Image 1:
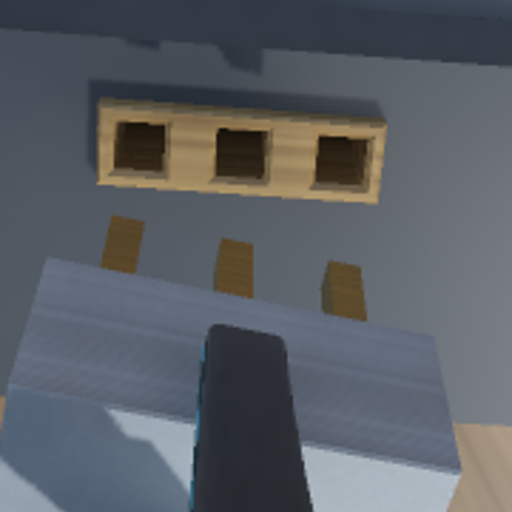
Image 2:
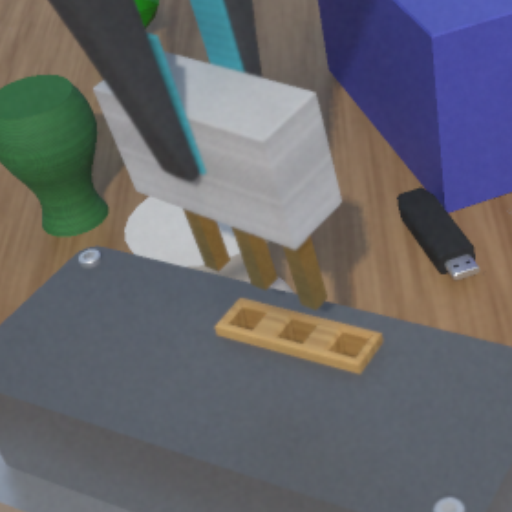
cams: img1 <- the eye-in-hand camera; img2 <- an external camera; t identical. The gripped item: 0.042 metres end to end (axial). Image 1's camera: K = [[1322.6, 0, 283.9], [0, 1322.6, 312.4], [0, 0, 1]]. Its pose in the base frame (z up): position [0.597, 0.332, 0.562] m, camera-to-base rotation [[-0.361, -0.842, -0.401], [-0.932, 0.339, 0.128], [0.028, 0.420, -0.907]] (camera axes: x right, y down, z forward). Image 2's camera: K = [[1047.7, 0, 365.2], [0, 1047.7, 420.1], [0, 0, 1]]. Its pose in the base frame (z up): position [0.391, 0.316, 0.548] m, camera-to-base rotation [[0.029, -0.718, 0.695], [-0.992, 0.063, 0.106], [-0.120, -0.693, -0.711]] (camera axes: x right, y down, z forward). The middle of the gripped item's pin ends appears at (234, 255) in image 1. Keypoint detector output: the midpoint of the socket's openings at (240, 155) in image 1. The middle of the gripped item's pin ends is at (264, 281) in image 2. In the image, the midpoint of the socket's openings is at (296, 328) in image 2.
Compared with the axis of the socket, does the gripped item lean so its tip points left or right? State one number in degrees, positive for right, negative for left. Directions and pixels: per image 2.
3.9
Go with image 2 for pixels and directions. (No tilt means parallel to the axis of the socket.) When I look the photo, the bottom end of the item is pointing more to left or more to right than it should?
right
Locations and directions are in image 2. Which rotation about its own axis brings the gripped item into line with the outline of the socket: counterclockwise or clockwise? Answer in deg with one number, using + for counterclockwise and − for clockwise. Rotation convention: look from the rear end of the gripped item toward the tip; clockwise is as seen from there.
8.8
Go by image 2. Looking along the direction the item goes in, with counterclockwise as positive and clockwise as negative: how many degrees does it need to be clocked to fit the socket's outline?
8.8°
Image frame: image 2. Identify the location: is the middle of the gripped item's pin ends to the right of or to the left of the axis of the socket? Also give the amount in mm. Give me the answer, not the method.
4.0 mm left
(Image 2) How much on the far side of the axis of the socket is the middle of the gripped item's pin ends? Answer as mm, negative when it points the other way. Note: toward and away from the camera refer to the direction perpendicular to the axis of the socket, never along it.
-4.5
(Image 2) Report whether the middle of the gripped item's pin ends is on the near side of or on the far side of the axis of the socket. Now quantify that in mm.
4.5 mm to the near side
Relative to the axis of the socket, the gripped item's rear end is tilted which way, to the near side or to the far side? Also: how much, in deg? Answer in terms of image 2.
4.0° to the near side
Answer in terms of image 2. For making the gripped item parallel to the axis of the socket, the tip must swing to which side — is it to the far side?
no
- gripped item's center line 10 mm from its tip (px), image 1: (231, 300)
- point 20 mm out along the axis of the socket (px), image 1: (240, 215)
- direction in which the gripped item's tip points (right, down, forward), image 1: [-0.01, -0.51, 0.86]
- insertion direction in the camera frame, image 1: [-0.03, -0.42, 0.91]
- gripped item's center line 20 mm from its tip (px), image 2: (236, 198)
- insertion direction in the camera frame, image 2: [0.12, 0.69, 0.71]
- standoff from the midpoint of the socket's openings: 16.5 mm
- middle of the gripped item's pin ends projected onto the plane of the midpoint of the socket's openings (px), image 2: (280, 347)
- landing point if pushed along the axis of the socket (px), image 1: (235, 203)
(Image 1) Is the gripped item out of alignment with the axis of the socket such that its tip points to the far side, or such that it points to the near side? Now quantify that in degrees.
5.5° to the near side
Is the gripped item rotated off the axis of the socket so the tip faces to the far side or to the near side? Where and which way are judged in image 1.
near side
